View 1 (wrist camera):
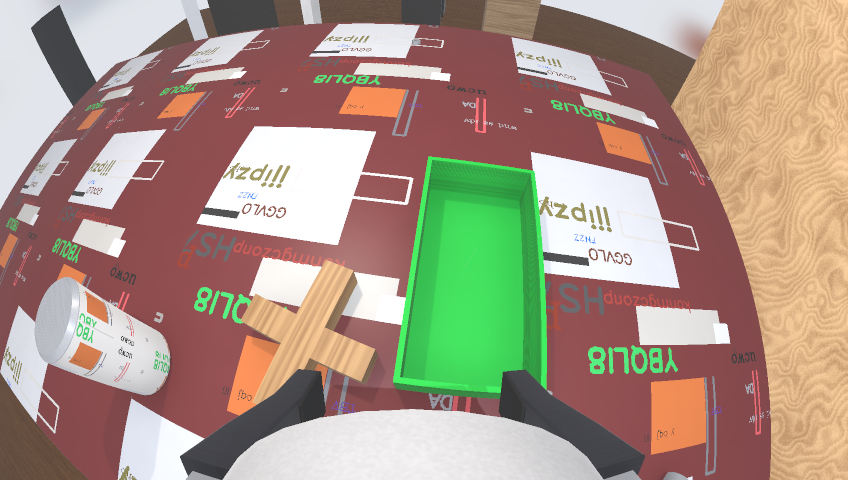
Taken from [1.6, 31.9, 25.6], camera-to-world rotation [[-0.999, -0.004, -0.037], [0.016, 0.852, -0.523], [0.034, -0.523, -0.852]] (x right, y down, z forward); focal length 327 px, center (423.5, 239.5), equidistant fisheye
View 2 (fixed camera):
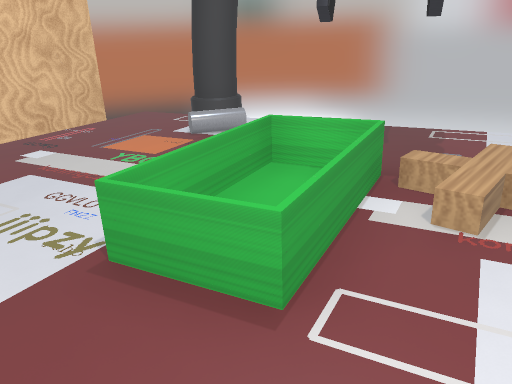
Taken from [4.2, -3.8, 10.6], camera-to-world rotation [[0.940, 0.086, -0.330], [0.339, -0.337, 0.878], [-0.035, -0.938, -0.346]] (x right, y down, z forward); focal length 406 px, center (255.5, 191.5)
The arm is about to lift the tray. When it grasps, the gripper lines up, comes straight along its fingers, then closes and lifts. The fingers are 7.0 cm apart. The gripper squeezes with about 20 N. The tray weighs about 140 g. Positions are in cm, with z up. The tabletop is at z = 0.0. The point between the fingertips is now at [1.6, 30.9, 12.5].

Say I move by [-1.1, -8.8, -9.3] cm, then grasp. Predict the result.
It's held firmly, and lifts cleanly.

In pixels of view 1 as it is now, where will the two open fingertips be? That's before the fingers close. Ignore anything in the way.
[379, 285] and [472, 285]

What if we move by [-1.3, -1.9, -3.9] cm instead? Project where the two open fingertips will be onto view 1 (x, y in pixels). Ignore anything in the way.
[369, 364] and [503, 362]

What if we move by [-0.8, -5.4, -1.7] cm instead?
[357, 285] and [498, 285]
